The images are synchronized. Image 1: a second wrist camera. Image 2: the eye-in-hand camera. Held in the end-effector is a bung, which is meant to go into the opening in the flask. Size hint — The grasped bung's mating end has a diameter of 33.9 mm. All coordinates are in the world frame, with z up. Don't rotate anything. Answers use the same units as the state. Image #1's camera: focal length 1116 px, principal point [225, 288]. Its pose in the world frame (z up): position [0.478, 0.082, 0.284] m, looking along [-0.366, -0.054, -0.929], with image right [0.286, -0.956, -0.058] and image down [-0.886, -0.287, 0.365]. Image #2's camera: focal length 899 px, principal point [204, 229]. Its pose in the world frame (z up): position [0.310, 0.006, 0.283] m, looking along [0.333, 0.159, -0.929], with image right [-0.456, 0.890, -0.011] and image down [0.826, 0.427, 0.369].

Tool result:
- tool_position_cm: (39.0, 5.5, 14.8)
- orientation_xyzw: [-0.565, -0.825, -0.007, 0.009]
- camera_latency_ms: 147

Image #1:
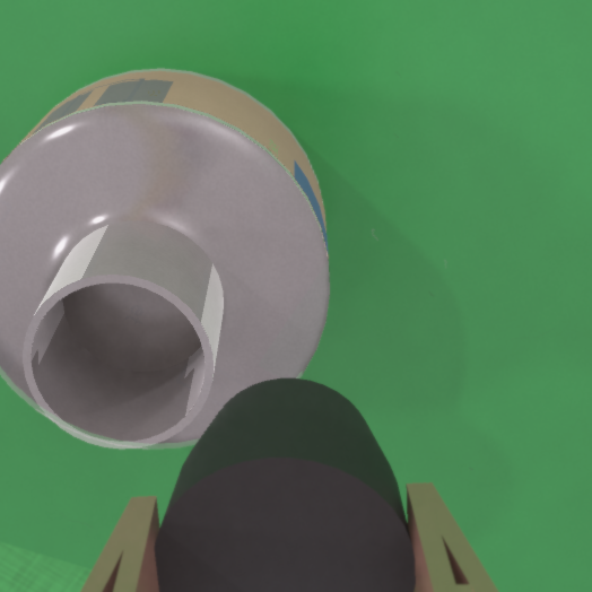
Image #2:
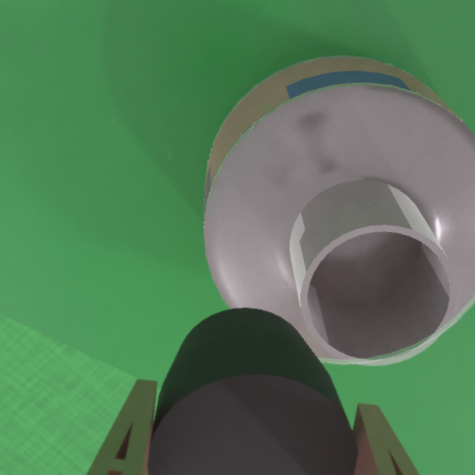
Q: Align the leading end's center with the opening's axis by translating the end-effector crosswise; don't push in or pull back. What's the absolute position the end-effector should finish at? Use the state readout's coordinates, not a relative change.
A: (37.7, 8.7, 14.8)

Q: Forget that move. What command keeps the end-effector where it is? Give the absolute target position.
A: (39.0, 5.5, 14.8)
